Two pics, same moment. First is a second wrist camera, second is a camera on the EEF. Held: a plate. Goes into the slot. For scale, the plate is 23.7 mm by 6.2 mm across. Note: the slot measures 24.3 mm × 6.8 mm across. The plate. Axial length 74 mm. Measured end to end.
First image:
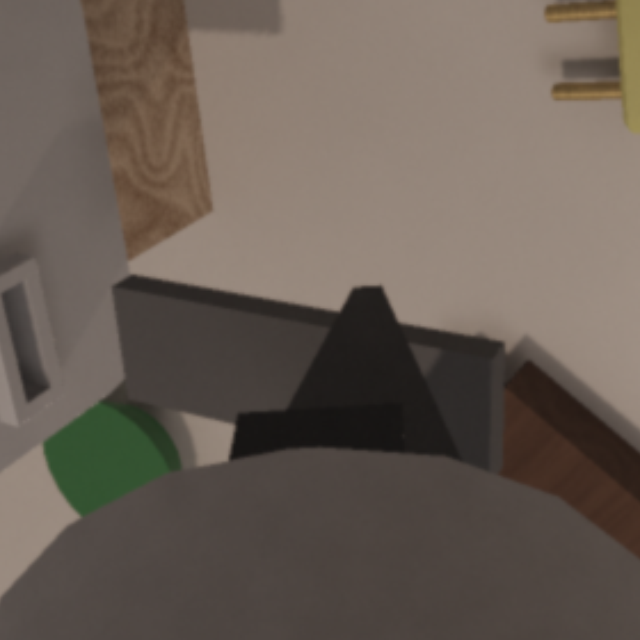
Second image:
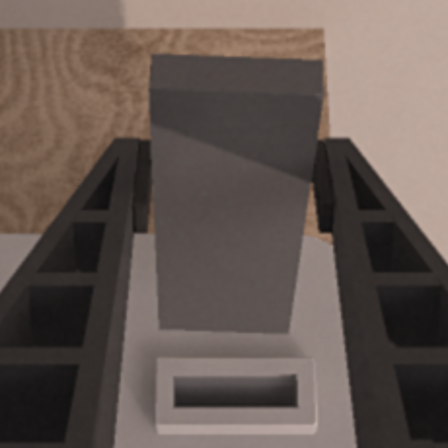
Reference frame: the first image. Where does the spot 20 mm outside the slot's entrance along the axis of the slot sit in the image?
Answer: (105, 360)
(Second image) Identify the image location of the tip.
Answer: (224, 316)
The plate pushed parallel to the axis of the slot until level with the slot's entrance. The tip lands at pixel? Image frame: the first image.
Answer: (46, 318)
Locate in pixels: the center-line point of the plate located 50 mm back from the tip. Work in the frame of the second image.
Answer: (231, 168)
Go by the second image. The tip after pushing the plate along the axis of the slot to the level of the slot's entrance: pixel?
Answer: (224, 361)
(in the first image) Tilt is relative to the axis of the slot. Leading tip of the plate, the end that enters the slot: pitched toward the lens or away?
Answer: Toward the lens
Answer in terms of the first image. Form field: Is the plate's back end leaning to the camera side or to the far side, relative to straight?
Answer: The back end leans 3° to the far side.
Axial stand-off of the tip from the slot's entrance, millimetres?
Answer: 21.2 mm
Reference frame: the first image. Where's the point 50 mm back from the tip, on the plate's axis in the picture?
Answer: (365, 387)
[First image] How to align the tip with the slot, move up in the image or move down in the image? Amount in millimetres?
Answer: down, 5.3 mm
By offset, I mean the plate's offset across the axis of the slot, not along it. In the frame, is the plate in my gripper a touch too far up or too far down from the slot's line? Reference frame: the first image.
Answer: up
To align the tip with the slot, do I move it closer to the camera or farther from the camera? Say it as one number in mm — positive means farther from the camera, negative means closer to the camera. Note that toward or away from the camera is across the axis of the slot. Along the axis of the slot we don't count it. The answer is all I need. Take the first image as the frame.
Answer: -3.6
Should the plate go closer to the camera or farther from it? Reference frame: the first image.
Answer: Closer
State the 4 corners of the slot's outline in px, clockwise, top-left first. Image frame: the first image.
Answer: (0, 293), (26, 279), (51, 387), (26, 404)
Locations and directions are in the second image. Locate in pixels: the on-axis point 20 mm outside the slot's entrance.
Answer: (236, 350)
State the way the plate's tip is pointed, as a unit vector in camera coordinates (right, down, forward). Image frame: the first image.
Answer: [-0.90, -0.16, 0.42]
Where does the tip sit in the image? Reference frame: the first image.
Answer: (129, 337)
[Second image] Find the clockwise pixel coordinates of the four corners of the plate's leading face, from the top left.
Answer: (160, 299), (288, 304), (288, 335), (158, 330)
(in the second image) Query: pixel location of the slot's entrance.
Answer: (235, 390)
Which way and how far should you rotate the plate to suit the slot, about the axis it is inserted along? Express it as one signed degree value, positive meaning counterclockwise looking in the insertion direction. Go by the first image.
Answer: +2°
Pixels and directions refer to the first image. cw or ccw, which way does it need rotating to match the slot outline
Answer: ccw
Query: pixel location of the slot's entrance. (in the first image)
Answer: (26, 342)
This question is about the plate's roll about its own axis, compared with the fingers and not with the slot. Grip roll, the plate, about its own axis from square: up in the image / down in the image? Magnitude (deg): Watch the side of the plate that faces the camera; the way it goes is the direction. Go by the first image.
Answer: up, 2°
